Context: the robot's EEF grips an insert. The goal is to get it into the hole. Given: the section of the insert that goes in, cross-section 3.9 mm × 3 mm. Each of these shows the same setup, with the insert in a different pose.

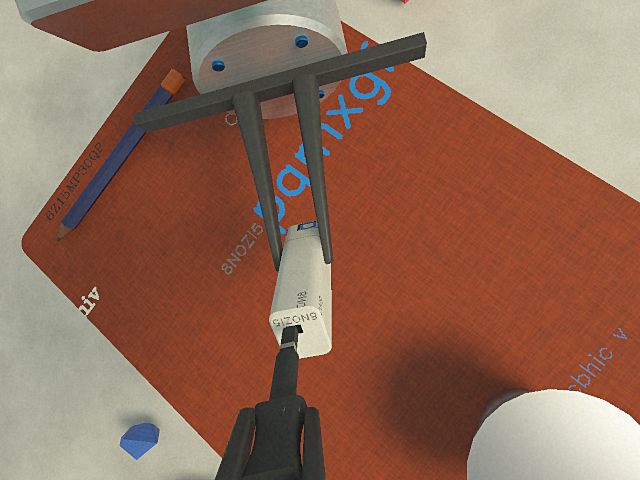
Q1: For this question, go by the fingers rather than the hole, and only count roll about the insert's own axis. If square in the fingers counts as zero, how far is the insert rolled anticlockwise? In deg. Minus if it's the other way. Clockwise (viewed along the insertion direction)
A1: +15.5

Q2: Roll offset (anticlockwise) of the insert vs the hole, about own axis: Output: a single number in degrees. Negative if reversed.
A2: +1.4

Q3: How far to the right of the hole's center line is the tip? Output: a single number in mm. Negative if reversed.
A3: -1.2
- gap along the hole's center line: 3.4 mm

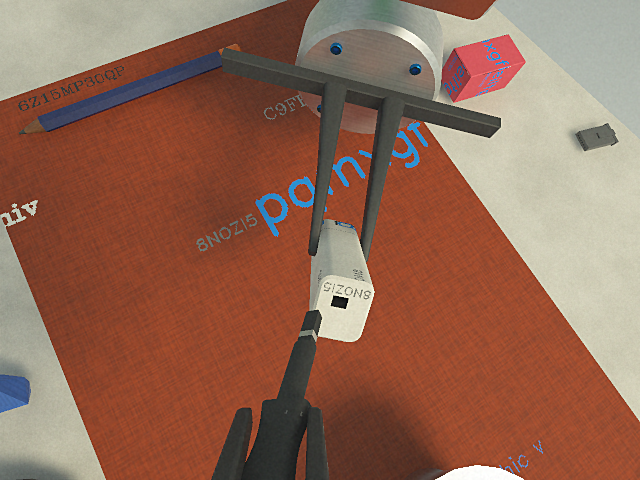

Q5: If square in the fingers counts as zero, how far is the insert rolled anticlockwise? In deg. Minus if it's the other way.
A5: +20.7

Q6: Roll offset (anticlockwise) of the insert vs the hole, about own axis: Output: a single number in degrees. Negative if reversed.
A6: +33.0

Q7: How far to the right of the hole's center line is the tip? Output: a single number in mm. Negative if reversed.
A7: -7.4
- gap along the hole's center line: 1.6 mm

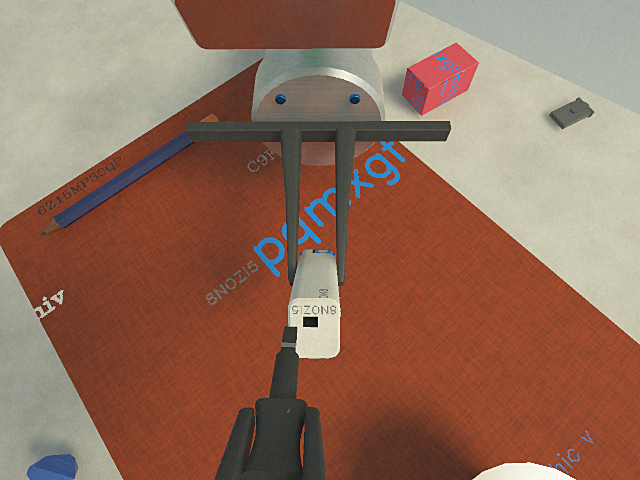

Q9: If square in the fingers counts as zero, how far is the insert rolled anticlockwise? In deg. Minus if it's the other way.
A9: -2.8

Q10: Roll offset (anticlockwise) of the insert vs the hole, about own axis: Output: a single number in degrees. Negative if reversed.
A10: -2.8

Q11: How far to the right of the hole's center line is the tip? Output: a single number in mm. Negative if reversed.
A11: -5.7
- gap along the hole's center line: 5.8 mm

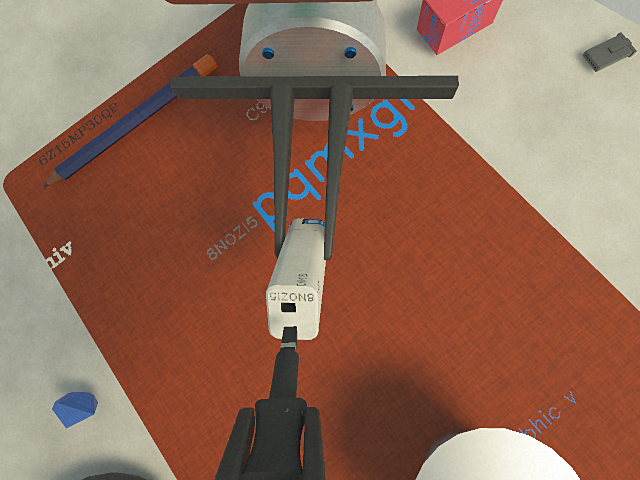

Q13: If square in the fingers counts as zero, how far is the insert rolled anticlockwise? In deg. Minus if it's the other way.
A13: +2.8

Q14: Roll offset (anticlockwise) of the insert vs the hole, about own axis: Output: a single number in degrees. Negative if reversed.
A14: +2.8

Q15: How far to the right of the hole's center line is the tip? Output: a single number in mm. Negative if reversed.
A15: +2.2
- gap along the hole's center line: 8.2 mm

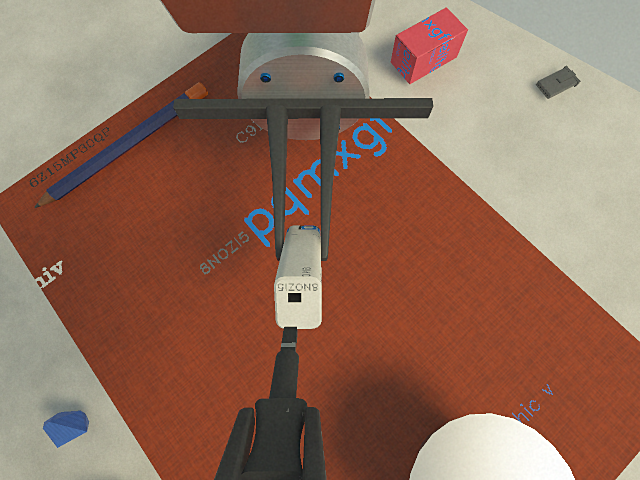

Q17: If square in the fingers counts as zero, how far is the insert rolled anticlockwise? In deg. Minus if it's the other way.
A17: 0.0

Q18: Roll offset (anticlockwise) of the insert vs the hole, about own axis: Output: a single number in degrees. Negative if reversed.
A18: 0.0

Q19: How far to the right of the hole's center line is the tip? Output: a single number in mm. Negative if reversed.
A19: 0.0
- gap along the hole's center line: 19.5 mm

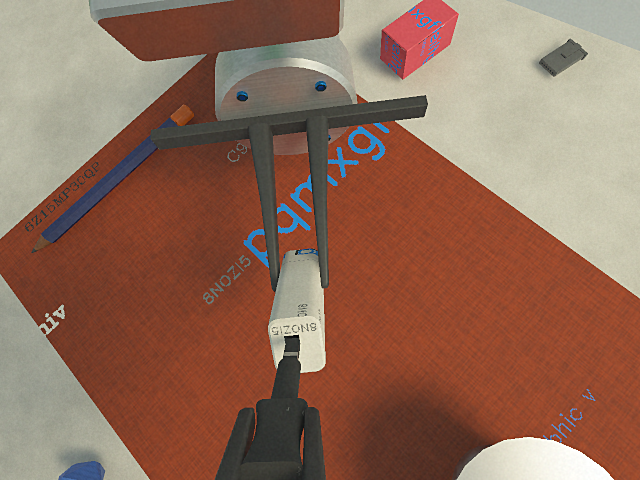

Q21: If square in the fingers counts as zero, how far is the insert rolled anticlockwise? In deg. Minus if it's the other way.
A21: +2.4

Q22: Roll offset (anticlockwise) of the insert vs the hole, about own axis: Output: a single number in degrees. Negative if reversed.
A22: -4.1

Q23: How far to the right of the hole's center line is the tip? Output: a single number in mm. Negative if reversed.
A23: +0.4
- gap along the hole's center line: 3.2 mm

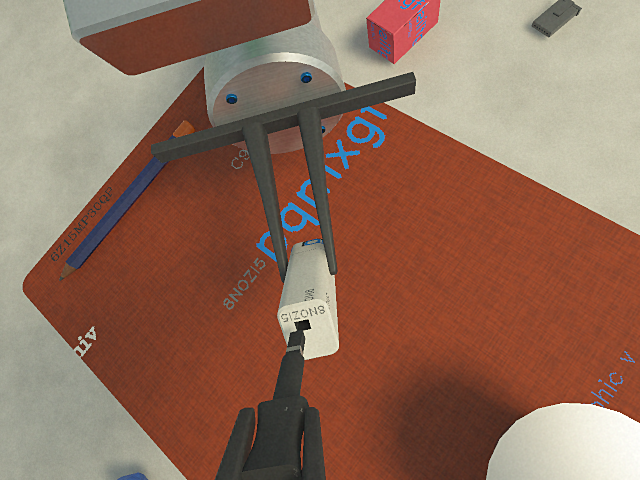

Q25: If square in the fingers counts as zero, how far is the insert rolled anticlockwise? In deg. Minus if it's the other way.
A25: +14.4

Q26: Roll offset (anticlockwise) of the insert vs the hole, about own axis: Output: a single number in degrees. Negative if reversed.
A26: 0.0

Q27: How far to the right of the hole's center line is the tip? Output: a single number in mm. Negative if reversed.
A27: -1.1
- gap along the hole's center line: 5.4 mm

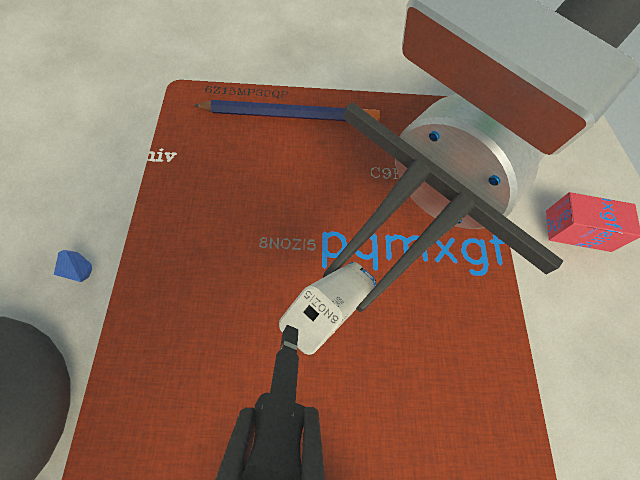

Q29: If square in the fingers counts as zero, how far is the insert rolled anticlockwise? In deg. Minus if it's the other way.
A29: -26.5

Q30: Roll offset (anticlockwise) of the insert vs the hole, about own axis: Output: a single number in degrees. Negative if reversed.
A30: +9.4

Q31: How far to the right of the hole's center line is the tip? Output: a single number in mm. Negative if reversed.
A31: -1.2
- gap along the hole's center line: 13.9 mm
